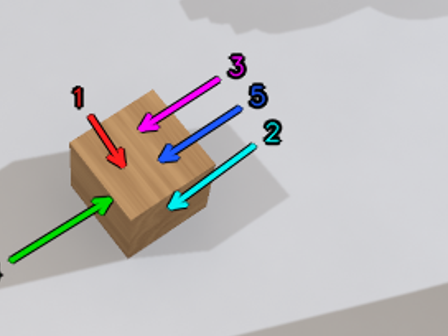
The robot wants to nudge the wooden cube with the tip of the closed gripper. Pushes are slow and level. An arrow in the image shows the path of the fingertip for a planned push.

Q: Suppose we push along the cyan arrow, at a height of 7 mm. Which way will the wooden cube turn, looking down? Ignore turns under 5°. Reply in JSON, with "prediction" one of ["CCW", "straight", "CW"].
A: {"prediction": "CW"}

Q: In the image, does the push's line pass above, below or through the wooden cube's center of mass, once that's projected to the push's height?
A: Below it

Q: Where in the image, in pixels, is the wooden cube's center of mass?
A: (140, 175)

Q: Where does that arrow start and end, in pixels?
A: From (253, 146) to (171, 206)
